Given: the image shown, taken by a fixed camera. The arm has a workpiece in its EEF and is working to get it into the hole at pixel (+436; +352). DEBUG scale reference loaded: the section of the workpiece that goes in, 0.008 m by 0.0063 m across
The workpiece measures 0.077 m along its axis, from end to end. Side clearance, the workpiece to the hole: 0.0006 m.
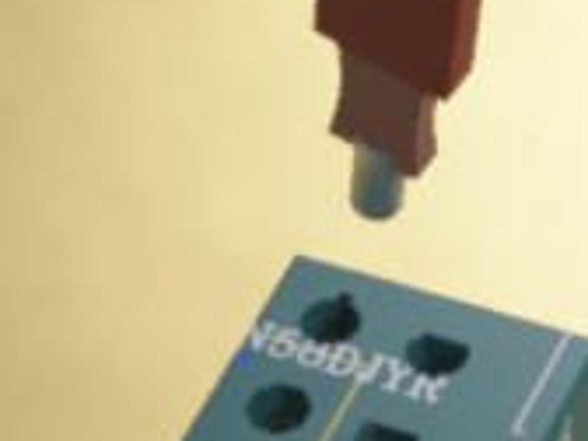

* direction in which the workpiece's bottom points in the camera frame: [-0.11, 0.48, 0.87]
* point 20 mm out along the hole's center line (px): (428, 259)
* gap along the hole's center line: 30.0 mm
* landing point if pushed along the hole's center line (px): (390, 341)

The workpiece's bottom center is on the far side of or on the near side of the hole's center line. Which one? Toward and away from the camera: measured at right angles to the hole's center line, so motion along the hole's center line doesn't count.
far side

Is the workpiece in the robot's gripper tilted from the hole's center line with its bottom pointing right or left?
left

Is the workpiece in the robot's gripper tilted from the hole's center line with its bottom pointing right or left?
left

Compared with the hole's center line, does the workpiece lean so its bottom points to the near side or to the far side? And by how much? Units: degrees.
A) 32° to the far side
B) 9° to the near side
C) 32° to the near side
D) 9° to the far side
D

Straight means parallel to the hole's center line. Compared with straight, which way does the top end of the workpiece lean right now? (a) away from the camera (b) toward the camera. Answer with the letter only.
b
